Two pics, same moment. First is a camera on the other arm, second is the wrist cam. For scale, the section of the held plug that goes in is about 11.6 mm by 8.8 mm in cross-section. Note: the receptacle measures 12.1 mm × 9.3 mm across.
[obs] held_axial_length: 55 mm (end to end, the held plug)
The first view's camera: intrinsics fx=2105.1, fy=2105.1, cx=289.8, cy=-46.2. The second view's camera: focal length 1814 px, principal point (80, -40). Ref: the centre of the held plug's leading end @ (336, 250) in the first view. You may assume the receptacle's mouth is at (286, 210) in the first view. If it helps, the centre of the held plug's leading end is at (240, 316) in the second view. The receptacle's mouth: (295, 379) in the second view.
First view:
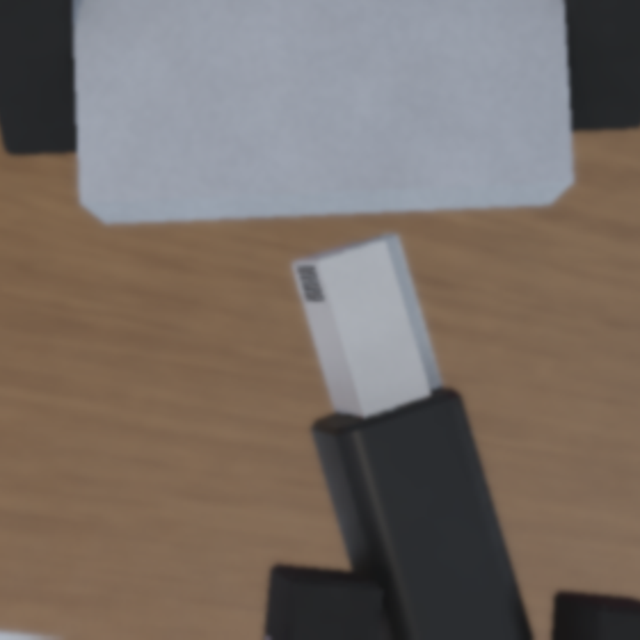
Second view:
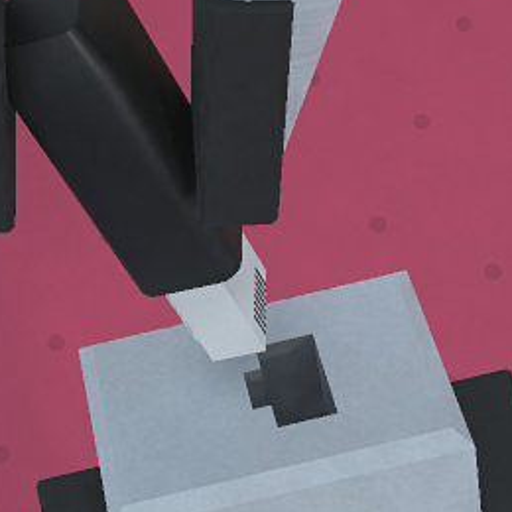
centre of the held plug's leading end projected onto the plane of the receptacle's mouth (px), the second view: (245, 338)
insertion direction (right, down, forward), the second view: [0.19, 0.77, 0.61]

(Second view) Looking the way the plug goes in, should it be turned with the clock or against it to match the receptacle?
Against it

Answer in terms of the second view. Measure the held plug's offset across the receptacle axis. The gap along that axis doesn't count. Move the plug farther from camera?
No

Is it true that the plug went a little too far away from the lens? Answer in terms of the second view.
Yes
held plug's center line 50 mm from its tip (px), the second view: (63, 40)

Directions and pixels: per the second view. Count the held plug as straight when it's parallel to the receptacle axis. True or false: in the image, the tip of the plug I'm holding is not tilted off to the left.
True

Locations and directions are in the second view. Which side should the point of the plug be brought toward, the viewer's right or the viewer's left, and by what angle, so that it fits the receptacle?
The viewer's left, 14.0°
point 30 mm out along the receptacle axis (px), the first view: (300, 547)
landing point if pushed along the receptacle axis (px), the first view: (334, 205)

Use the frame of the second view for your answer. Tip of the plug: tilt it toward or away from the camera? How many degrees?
Toward, 2.0°

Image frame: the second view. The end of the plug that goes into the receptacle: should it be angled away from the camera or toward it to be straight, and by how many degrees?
Toward the camera, 2.0°
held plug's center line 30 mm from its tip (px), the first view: (429, 563)
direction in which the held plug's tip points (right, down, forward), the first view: [-0.28, -0.95, 0.10]
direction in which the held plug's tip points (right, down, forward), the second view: [0.42, 0.68, 0.60]
